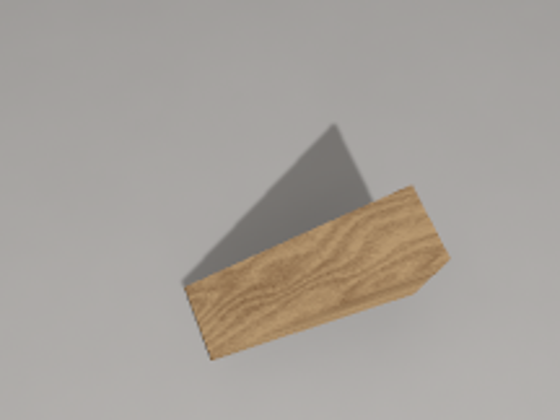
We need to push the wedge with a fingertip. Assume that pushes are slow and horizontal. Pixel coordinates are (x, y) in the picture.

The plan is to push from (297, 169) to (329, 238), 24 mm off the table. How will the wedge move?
It slides along with almost no turn.
